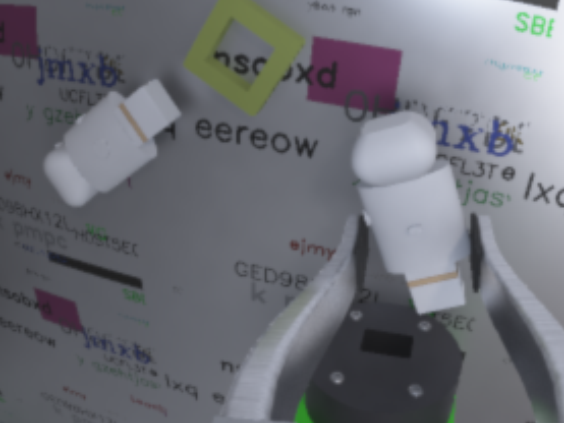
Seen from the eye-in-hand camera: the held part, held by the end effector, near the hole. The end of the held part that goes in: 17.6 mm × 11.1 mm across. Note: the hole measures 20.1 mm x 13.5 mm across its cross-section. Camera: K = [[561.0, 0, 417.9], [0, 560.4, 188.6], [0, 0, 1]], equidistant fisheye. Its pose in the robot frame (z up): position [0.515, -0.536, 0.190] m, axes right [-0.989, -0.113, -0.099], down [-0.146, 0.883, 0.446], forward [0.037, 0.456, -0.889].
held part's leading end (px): [441, 300]
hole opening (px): [387, 343]
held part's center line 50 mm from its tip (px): [404, 179]
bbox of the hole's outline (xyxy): [359, 328, 414, 359]
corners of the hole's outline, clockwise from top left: [365, 328], [414, 336], [410, 359], [359, 350]
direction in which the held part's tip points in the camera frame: [0.26, 0.88, 0.39]
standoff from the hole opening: 0.026 m
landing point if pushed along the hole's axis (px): [432, 350]
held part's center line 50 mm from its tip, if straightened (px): [462, 179]
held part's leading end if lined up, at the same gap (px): [392, 292]

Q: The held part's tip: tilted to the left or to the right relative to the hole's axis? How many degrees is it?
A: right, 22°

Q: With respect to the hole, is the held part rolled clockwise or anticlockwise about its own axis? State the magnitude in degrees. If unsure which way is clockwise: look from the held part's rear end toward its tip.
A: anticlockwise, 5°

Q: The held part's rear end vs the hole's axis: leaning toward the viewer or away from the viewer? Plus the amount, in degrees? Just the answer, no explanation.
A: away, 1°

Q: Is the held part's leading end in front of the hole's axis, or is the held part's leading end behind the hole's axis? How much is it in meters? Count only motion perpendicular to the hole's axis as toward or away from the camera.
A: in front, 0.001 m

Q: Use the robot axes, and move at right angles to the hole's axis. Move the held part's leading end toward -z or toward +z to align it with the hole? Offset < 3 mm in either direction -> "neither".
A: neither

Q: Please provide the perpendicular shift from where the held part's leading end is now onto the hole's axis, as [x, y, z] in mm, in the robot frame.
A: [18.1, 0.0, -0.4]

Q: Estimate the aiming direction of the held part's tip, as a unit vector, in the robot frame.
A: [-0.37, 0.93, 0.02]
